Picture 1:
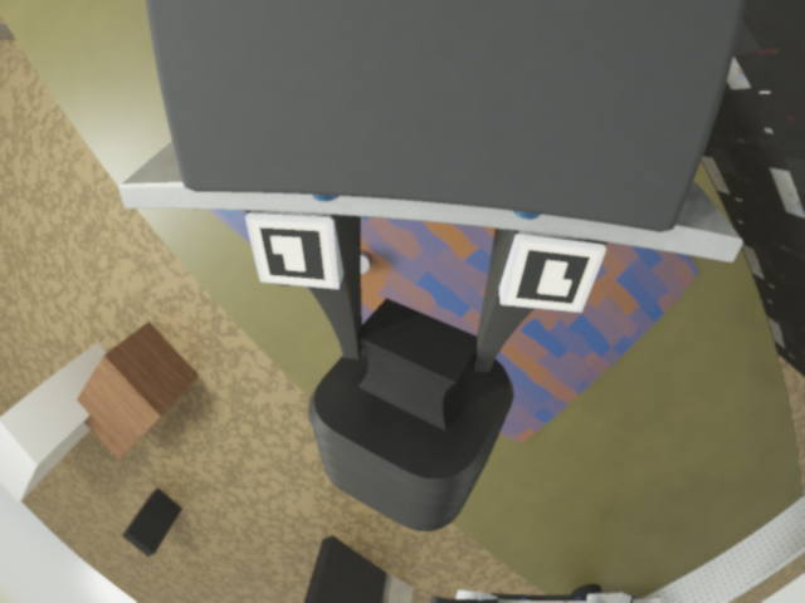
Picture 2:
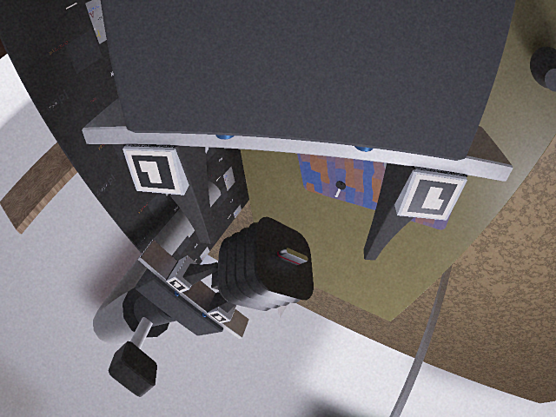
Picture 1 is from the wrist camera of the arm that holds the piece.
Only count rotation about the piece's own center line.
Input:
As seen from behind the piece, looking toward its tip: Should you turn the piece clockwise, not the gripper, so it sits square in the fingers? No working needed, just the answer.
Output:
No
